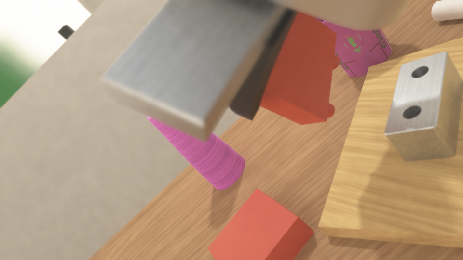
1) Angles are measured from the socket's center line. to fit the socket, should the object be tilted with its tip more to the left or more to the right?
left
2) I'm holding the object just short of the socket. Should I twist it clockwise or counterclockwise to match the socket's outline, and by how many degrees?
Counterclockwise, 4 degrees.
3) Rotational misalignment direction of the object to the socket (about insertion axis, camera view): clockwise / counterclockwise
clockwise
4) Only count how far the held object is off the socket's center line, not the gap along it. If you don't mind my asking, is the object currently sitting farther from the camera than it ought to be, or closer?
farther
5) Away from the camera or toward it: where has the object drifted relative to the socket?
Away from it
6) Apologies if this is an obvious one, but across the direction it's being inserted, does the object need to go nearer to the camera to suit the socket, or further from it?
nearer
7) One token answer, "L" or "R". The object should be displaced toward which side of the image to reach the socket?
R
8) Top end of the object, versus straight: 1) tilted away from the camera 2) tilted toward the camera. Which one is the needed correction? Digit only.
1
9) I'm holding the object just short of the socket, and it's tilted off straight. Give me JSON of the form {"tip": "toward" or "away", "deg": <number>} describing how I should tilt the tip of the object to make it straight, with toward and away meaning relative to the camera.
{"tip": "toward", "deg": 19}
